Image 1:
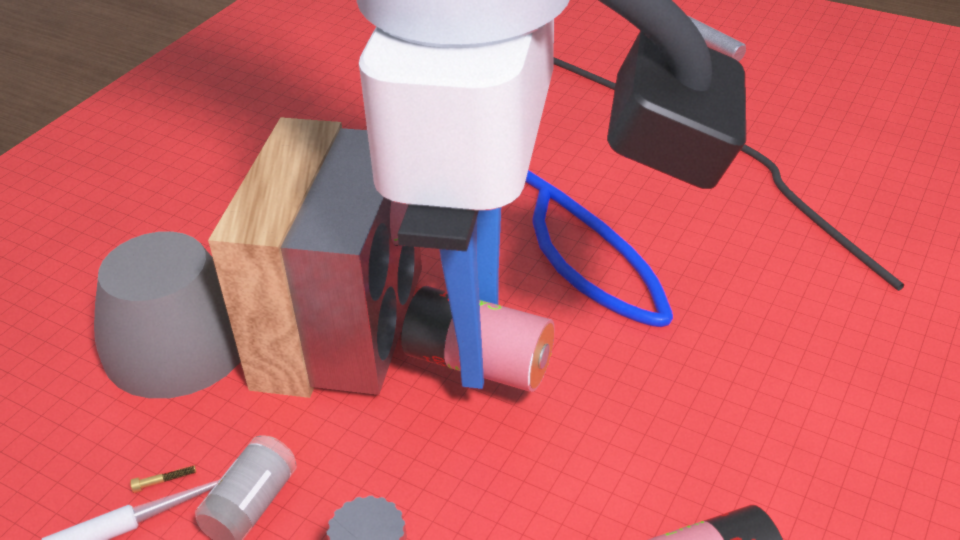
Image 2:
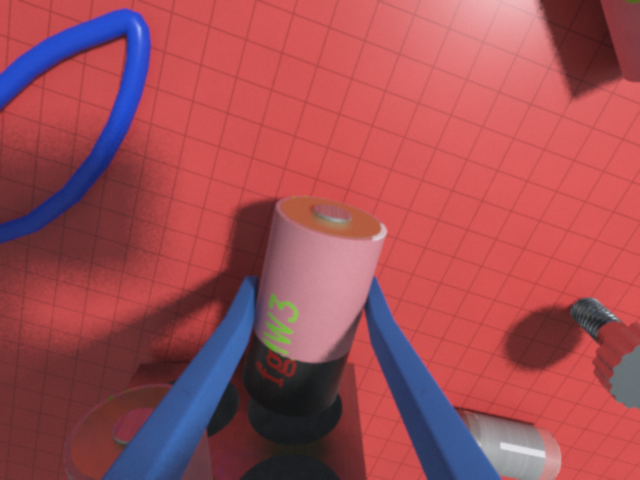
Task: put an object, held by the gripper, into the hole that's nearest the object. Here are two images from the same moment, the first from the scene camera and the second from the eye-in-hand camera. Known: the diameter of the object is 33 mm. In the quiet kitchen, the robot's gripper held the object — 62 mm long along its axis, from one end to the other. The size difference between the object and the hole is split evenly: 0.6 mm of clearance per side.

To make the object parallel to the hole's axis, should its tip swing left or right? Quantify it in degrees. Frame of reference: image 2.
Right, 13°
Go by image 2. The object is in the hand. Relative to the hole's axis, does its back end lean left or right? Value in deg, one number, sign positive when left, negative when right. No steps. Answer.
-13
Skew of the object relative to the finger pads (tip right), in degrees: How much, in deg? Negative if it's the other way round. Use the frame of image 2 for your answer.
-13
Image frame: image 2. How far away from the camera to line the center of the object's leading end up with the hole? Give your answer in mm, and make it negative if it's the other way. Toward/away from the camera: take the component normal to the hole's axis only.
2.7
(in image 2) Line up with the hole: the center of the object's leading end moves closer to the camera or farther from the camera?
Farther
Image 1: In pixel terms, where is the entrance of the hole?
(387, 323)
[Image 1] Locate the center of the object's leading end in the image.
(417, 320)
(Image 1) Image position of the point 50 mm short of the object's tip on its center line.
(519, 349)
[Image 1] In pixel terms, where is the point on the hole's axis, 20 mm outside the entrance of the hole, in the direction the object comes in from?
(429, 327)
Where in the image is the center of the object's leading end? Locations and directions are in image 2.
(290, 380)
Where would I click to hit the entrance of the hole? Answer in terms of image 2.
(295, 405)
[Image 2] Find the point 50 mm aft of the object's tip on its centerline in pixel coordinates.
(323, 249)
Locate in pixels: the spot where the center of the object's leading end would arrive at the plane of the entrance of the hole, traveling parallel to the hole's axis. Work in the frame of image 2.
(291, 411)
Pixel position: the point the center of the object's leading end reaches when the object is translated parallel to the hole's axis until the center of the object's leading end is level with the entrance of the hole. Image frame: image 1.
(387, 317)
